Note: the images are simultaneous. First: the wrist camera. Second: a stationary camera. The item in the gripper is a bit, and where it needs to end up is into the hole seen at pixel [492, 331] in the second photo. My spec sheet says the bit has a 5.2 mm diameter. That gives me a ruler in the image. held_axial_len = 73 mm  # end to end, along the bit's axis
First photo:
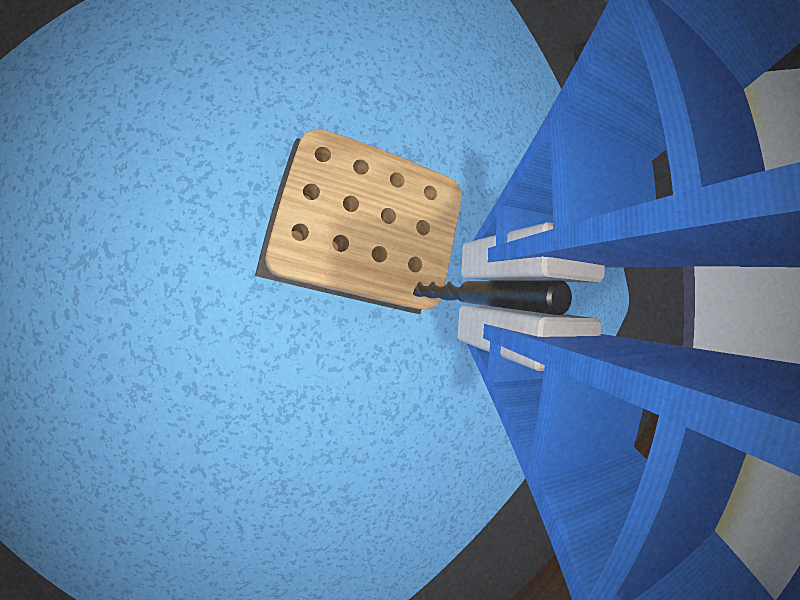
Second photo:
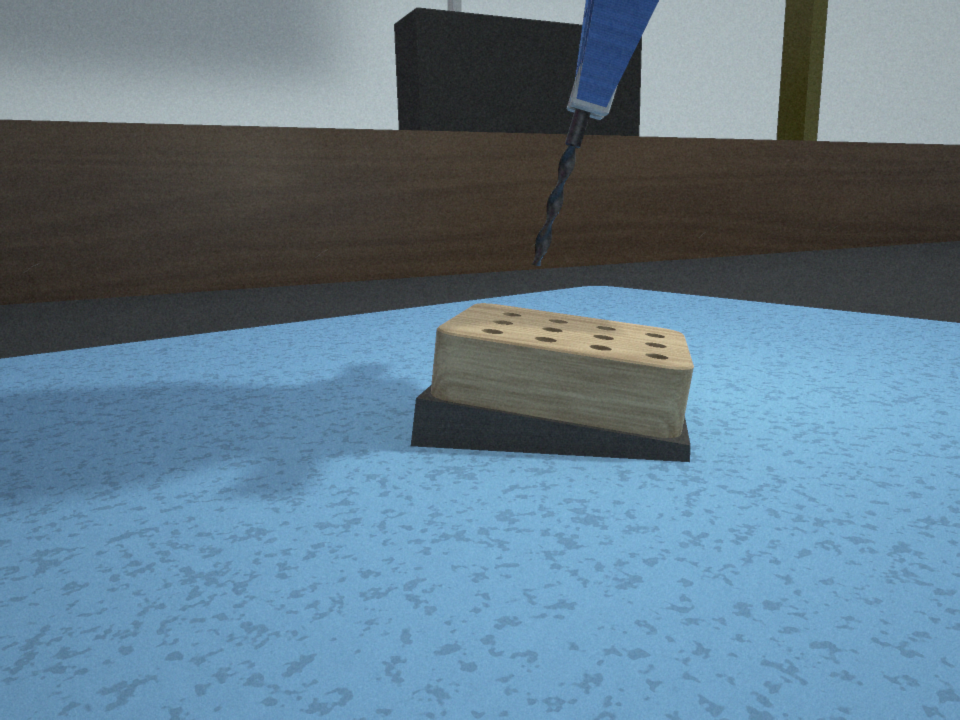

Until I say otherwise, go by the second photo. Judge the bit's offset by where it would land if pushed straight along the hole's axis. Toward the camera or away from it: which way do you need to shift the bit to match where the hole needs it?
Toward
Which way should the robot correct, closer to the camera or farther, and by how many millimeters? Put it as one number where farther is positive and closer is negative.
-40.5 mm
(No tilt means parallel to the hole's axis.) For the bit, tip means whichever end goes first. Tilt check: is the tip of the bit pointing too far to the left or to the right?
left
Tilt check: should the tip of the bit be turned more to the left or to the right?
right
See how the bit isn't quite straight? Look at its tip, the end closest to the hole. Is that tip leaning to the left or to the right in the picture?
Left
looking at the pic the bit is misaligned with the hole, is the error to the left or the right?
to the right
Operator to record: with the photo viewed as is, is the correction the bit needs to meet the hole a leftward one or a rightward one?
Leftward
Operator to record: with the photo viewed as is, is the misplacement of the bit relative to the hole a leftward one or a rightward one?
Rightward
